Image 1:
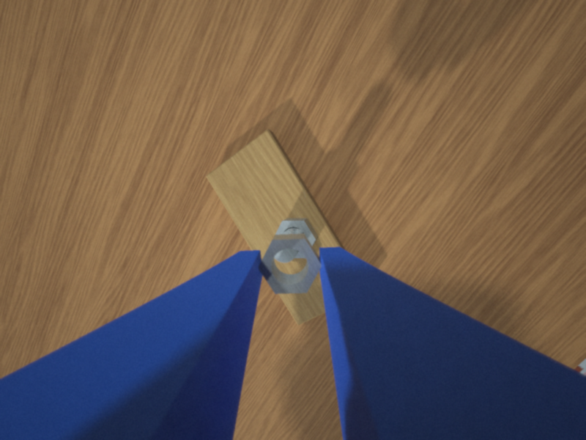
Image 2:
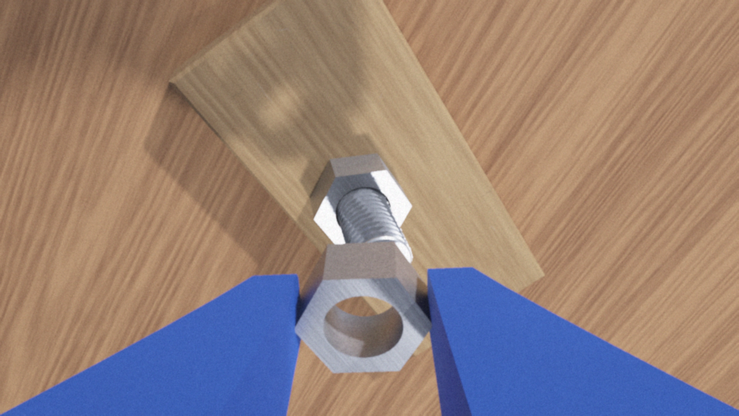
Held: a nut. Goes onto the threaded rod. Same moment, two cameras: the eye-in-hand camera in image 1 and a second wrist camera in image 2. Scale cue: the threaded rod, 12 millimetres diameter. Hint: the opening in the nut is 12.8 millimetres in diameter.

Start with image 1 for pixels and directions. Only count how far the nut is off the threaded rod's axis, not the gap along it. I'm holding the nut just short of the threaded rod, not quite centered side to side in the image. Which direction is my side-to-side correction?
Leftward.
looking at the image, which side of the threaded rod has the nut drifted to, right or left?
right
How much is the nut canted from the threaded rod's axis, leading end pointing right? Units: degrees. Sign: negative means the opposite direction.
-11
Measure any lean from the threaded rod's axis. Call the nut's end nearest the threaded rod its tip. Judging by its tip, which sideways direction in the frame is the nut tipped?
Left
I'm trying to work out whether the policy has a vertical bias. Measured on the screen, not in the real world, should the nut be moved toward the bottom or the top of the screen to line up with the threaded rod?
Top
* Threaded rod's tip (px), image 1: (283,249)
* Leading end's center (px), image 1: (290,258)
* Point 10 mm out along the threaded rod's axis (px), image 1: (276,256)
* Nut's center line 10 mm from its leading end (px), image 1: (289,266)
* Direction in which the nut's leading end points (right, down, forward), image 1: [0.03, -0.12, 0.99]
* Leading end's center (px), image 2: (364,288)
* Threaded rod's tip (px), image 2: (382,263)
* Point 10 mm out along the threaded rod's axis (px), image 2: (394,295)
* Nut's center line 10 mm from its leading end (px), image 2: (363,327)
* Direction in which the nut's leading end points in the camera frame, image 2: [0.01, -0.49, 0.87]
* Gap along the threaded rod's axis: 8.2 mm
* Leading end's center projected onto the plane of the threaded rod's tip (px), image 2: (356,262)
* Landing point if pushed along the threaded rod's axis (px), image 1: (295,252)
